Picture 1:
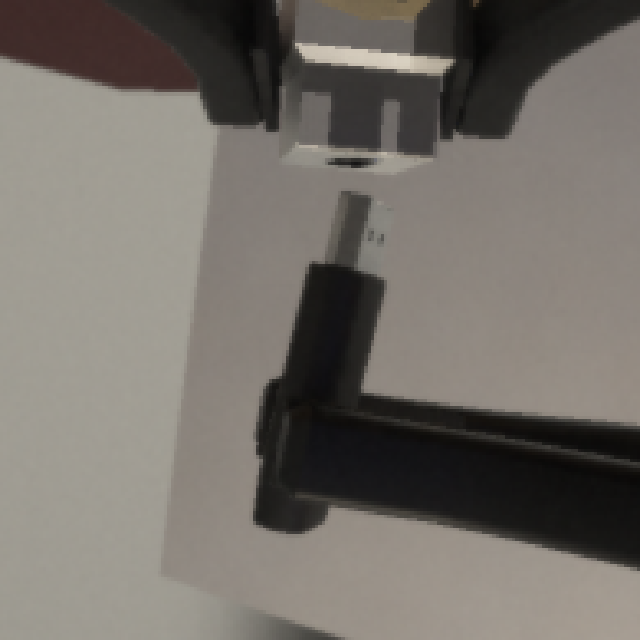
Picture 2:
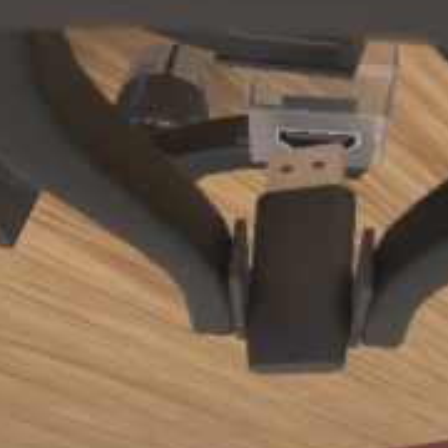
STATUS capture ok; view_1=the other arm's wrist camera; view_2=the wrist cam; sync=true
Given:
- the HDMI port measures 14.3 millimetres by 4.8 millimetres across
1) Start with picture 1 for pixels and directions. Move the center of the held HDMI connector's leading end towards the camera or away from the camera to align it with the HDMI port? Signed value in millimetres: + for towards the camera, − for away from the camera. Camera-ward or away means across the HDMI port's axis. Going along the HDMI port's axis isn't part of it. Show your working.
Picture 1: tip at [366, 199], HDMI port at [350, 162]
Picture 2: tip at [308, 152], HDMI port at [317, 140]
Let g be the gap along the axis, d the offset away from picture 1's camera, and s the offset to the right in picture 1
s ≈ 2.4 mm
In picture 1 it looks 4.4 mm out along the axis: 1.0 g + 0.09 d = 4.4
In picture 2 it looks -1.5 mm across the axis (right is positive): 0.99 d - 0.15 s = -1.5
Solving: g = 4.5 mm, d = -1.2 mm
So: -1.2

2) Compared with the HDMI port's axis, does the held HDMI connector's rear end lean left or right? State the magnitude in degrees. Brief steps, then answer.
Tip at [366, 199]
30 mm back along its center line: [310, 436]
If it were straight, that would be at [346, 441]
The difference has a component of 36.9 px left
At about 8.04 px/mm, that's 36.9 / 8.04 = 4.6 mm
Its rear end leans asin(4.6 / 30) = 9° that way, so its tip points right
So: left, 9 degrees

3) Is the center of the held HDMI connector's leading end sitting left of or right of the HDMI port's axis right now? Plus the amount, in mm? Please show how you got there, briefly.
Tip at [366, 199], HDMI port at [350, 162]
Gap along the axis ≈ 4.6 mm
Pushed straight in, it lands at [369, 163]
Its miss has a component of 19.4 px right
Scale that way ≈ 8.04 px/mm
Offset = 19.4 / 8.04 = 2.4 mm
So: right, 2.4 mm

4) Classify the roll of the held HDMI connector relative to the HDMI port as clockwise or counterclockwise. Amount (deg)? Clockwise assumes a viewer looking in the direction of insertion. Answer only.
counterclockwise, 22 degrees
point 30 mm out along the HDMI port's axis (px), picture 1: [330, 402]
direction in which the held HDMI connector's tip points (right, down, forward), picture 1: [0.23, -0.97, 0.00]
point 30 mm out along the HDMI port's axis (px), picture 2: [308, 278]
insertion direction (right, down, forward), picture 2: [0.09, -0.93, 0.35]
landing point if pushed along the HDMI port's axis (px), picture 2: [309, 133]
